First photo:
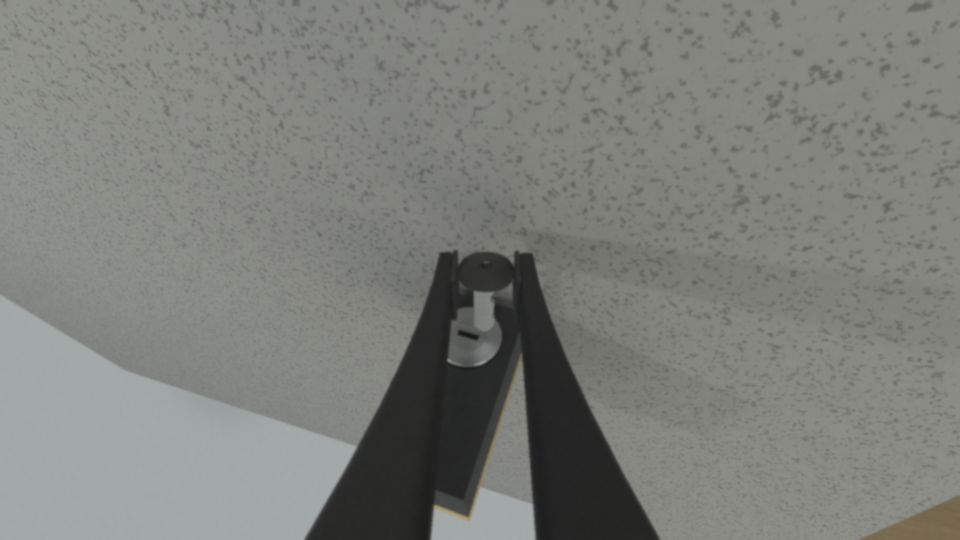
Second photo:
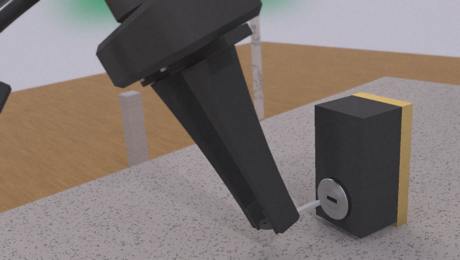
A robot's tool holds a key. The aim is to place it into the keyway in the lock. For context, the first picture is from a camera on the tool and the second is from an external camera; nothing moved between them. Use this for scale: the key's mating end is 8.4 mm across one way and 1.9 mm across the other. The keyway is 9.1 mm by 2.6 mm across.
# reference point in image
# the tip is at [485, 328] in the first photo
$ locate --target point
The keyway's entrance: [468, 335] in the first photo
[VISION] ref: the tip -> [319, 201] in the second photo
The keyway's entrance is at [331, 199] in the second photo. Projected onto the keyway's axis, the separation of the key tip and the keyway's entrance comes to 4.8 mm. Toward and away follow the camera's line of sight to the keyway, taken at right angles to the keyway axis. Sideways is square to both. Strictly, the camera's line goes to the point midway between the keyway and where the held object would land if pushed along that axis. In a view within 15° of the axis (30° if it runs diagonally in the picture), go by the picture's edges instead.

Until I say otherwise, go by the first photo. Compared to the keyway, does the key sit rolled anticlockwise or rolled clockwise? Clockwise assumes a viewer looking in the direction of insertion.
Anticlockwise

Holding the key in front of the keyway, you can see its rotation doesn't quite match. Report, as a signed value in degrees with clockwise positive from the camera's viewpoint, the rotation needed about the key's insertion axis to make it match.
+18 degrees

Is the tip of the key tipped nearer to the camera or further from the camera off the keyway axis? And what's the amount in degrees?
Nearer, 3 degrees

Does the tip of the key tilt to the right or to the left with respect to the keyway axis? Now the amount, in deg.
Left, 2 degrees

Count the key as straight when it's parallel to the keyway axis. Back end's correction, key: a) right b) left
b

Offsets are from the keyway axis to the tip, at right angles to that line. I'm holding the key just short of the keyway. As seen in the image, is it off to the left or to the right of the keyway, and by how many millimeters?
To the right, 7.0 mm

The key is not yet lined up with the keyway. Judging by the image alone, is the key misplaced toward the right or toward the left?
Toward the right

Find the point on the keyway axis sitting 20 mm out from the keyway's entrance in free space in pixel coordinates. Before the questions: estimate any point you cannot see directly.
[465, 309]

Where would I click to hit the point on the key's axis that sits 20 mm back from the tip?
[485, 299]

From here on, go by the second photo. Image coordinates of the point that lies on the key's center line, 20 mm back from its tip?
[294, 212]

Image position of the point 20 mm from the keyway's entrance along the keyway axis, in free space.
[307, 208]

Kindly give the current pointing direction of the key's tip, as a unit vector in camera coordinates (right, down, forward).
[0.84, -0.27, 0.47]

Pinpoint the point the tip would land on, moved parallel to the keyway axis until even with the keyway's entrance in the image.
[324, 199]

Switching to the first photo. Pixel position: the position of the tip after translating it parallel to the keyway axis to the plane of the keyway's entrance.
[485, 334]

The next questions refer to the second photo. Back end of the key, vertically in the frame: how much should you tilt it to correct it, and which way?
2°, up
